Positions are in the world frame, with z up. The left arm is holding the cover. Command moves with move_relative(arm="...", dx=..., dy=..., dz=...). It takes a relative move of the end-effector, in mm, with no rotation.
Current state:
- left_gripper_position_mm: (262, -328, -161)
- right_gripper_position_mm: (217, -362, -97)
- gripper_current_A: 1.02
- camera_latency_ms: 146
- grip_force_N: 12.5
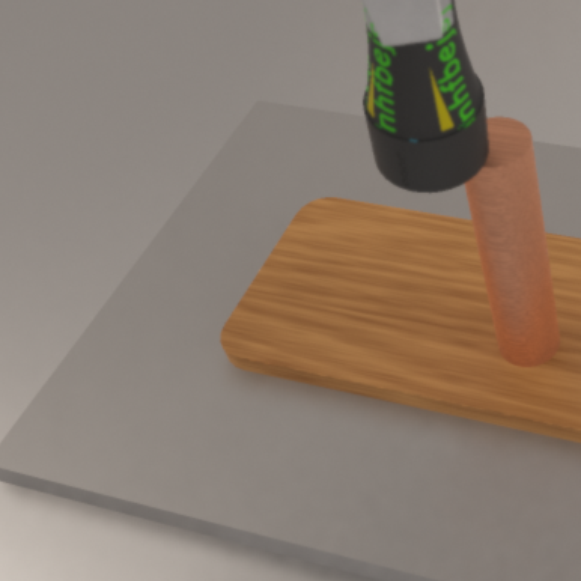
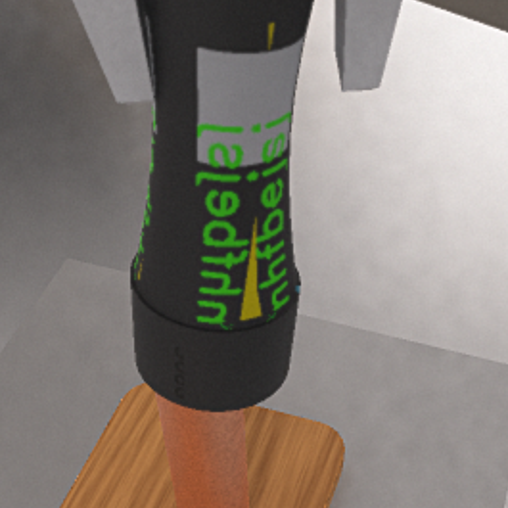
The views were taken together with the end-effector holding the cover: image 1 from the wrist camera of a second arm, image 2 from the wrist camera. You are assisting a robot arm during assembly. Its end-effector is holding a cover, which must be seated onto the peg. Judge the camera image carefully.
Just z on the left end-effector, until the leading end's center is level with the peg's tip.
move_relative(arm="left", dx=0, dy=0, dz=-2)
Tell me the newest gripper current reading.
1.02 A
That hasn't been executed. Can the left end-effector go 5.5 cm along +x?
move_relative(arm="left", dx=55, dy=0, dz=0)
